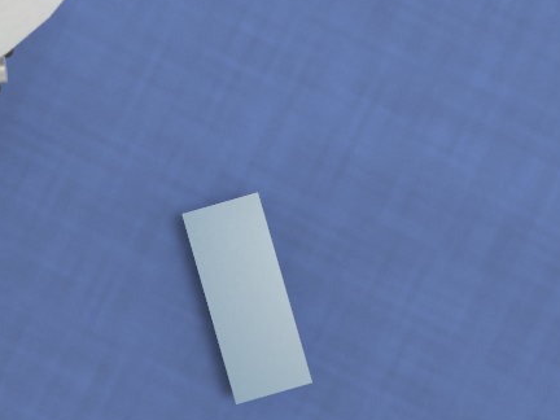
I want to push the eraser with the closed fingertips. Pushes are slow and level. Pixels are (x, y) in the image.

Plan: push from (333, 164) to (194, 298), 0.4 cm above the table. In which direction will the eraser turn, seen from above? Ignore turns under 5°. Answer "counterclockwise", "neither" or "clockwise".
counterclockwise
